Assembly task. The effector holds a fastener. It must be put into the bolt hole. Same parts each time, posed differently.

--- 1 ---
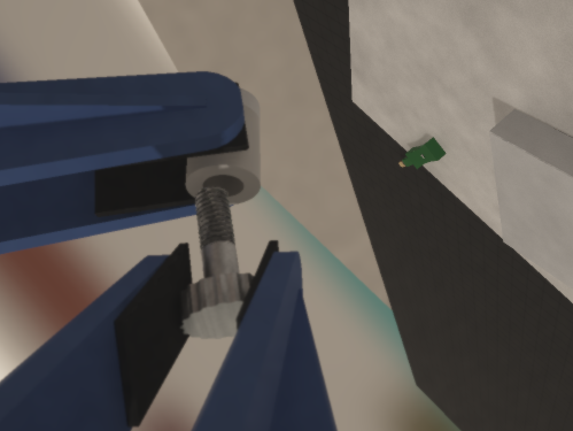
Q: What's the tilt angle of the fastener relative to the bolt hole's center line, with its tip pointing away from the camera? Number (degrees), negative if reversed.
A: 2
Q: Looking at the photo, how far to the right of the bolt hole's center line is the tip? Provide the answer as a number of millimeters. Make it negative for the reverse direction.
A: -3
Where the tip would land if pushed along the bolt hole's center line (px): [211, 192]
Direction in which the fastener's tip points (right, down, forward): [-0.23, -0.81, 0.54]

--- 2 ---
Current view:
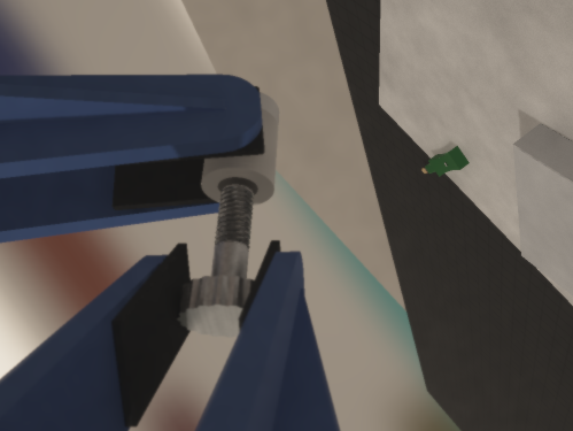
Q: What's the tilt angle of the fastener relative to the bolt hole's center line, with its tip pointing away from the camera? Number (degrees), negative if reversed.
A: 0
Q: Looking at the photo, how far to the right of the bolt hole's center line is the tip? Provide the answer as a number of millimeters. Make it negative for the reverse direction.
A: 0
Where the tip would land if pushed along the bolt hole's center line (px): [238, 188]
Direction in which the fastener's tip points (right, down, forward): [-0.01, -0.83, 0.55]
